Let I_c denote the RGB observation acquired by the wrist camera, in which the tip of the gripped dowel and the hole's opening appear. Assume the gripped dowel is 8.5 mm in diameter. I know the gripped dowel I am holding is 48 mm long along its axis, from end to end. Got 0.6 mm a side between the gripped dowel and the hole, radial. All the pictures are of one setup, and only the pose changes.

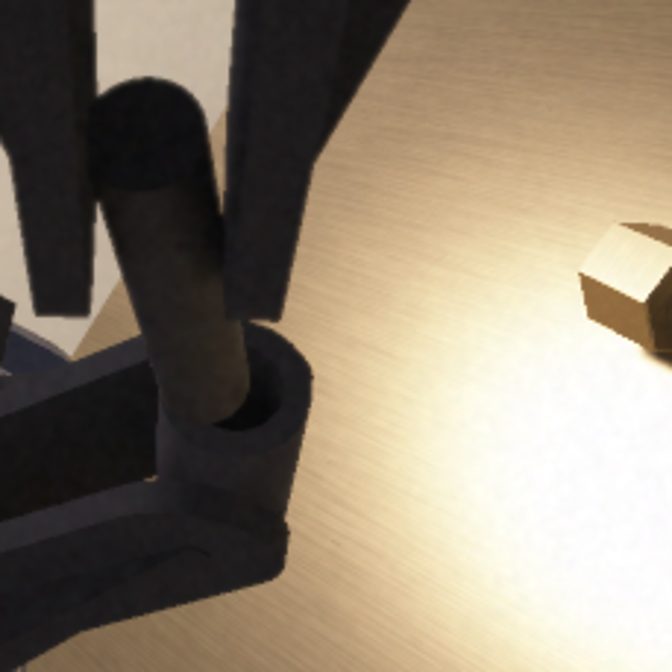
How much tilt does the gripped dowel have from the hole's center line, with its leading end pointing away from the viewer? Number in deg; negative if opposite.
8

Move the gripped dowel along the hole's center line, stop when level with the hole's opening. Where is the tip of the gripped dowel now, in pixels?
x=200, y=427

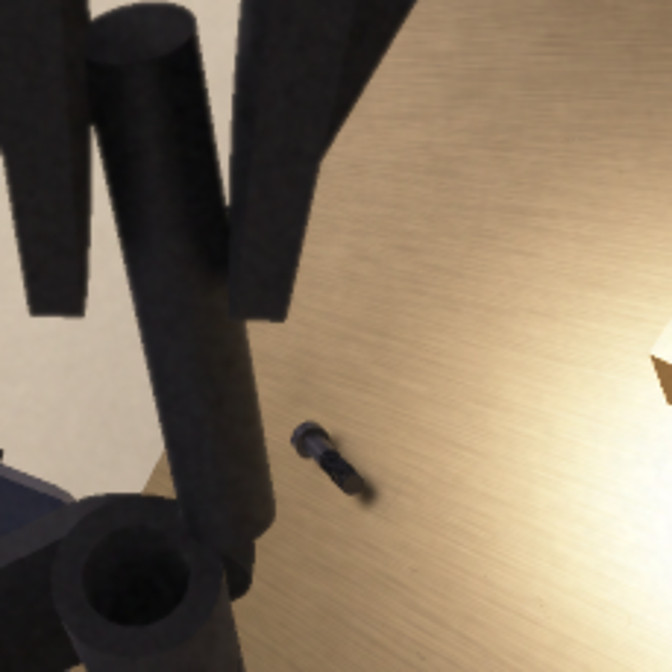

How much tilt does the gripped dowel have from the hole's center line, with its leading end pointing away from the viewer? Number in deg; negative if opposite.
-20

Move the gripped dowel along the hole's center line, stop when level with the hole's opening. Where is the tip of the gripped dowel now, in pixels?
x=231, y=525

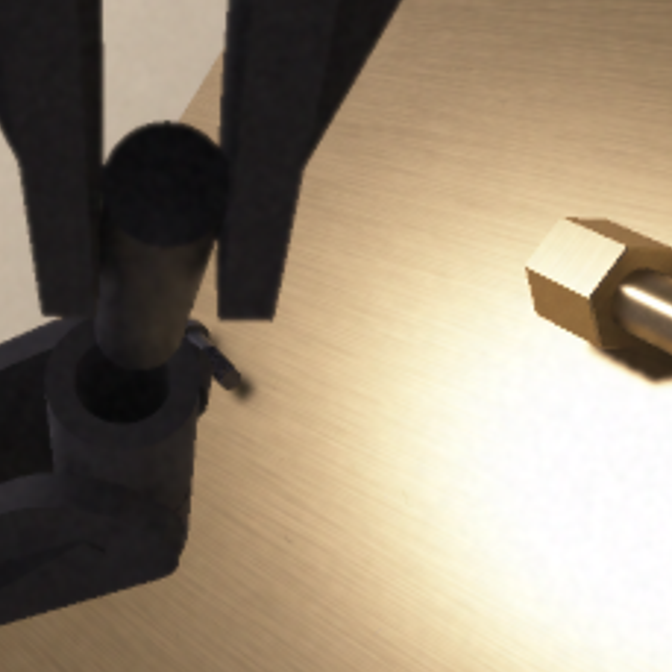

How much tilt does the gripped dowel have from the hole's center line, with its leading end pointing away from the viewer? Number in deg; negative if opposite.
18

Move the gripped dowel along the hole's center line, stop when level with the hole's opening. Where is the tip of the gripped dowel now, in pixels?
x=138, y=367

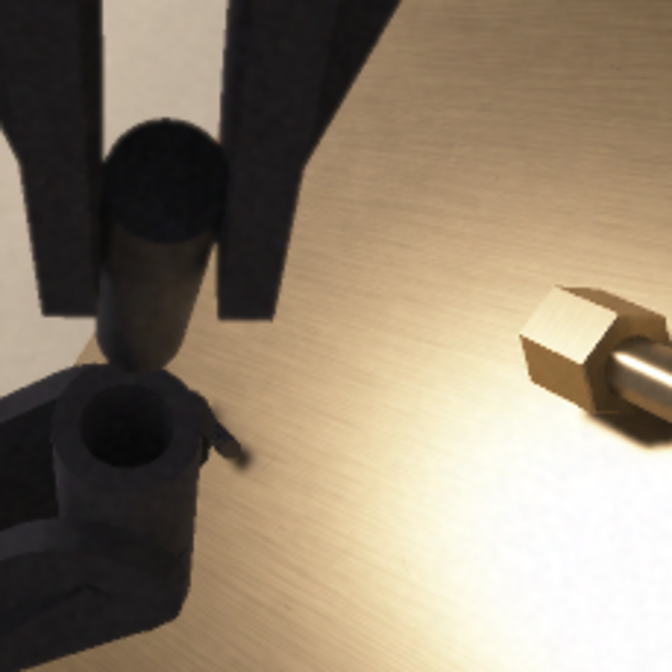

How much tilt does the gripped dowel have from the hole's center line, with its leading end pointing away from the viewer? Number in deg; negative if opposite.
20

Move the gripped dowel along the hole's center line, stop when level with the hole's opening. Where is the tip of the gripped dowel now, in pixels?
x=139, y=402

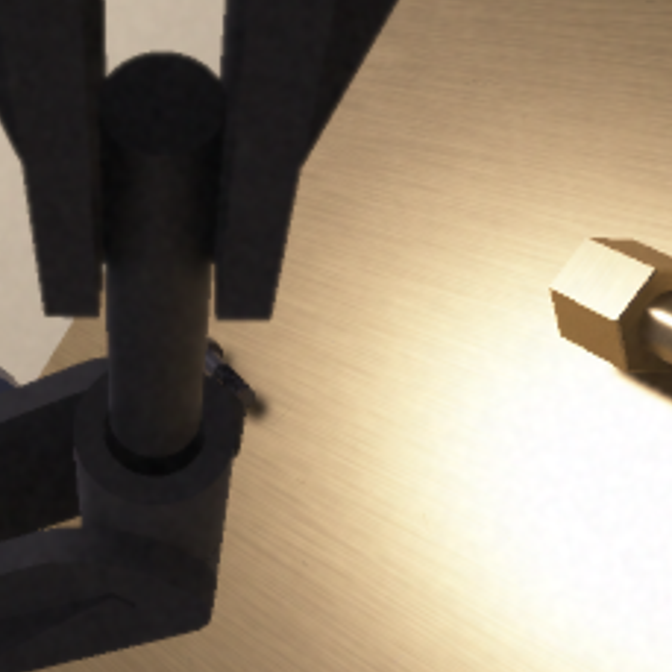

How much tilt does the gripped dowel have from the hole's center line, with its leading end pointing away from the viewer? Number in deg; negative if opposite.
0

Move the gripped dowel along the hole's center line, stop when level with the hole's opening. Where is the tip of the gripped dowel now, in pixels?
x=154, y=429

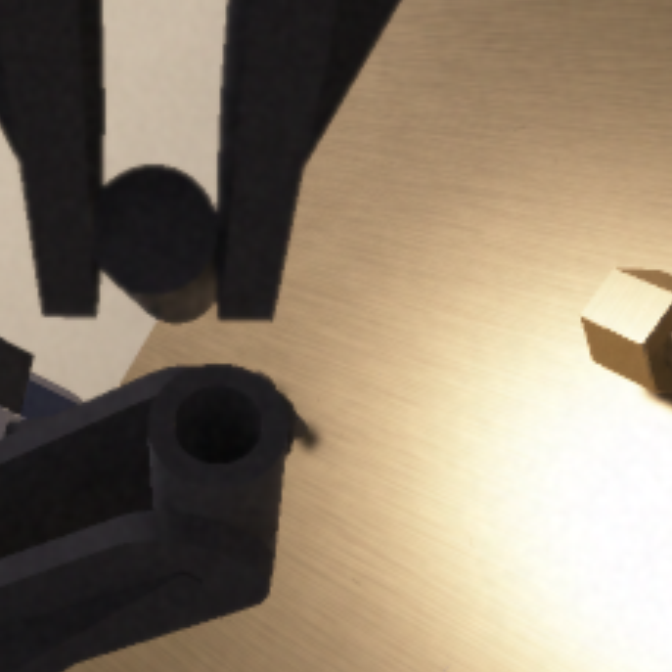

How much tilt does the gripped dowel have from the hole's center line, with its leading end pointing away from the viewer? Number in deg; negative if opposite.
29

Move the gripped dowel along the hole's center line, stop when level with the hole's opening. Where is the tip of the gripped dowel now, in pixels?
x=180, y=416

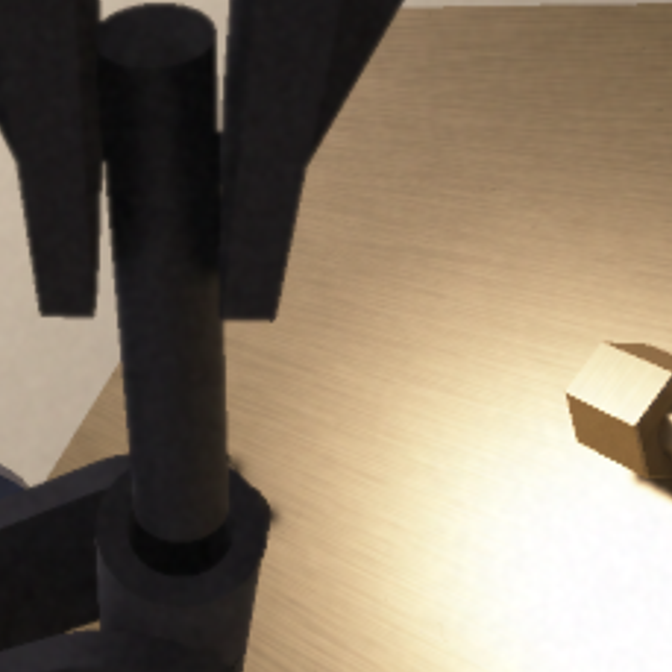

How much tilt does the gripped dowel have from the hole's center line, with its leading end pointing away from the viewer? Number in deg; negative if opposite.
-16

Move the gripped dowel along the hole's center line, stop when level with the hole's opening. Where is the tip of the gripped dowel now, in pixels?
x=180, y=523

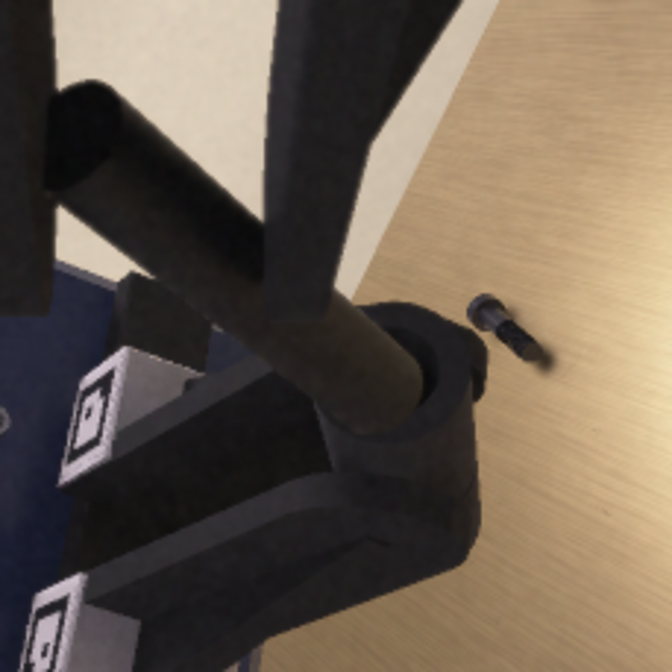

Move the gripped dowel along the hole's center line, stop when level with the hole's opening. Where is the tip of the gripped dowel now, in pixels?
x=387, y=435
